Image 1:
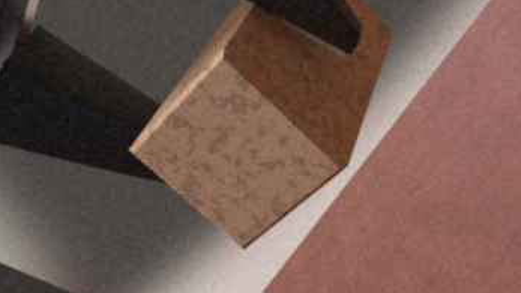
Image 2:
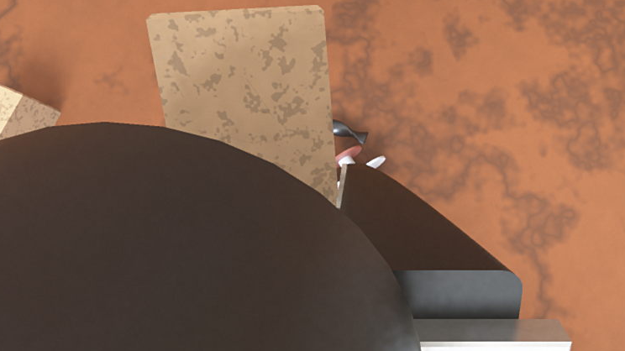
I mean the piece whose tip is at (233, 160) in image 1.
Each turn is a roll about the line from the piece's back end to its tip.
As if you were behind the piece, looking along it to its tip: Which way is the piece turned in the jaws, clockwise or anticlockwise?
anticlockwise
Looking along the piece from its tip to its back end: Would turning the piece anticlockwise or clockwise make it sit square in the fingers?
anticlockwise
